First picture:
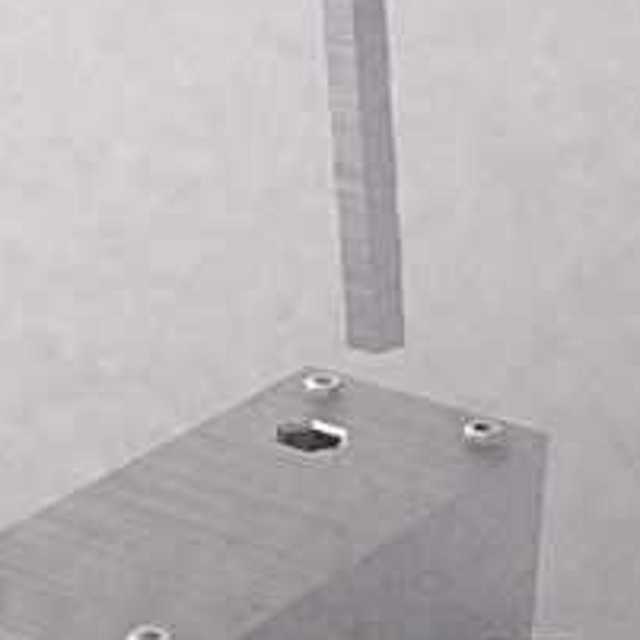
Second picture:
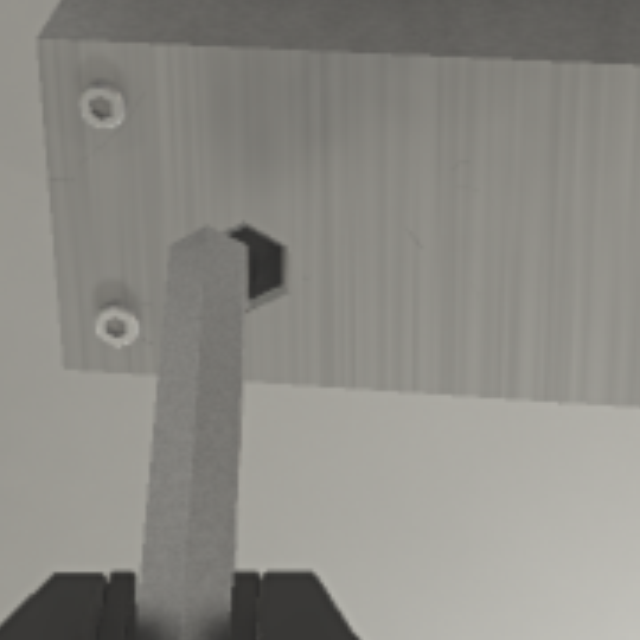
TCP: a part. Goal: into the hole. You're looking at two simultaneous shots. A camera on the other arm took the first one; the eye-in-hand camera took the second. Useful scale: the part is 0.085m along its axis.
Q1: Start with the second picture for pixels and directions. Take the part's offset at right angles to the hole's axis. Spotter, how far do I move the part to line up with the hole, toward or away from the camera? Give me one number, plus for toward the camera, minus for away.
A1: -7.0 mm
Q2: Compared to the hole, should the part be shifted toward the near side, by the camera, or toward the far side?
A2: Toward the far side, 7.0 mm.
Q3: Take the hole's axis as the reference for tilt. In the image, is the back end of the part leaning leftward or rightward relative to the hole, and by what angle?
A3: Rightward, 9°
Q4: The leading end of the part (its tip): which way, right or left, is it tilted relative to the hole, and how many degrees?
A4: Left, 9°
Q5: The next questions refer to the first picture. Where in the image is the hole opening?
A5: (311, 436)
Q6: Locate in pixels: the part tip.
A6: (377, 340)
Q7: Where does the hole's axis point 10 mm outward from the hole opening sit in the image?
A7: (315, 352)
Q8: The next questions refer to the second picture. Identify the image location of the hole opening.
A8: (245, 267)
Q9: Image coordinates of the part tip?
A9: (208, 261)
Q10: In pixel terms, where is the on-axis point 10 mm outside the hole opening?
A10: (224, 324)
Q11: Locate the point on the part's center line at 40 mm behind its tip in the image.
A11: (190, 560)
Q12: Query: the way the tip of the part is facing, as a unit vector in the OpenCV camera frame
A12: [0.01, -0.55, 0.83]
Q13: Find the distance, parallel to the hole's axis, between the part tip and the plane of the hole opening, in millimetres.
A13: 13.2 mm
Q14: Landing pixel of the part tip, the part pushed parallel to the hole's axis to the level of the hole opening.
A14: (237, 188)
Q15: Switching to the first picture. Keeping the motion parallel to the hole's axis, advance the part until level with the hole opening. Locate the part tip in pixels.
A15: (371, 452)
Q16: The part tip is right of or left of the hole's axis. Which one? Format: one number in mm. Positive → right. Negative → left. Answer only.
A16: 6.7
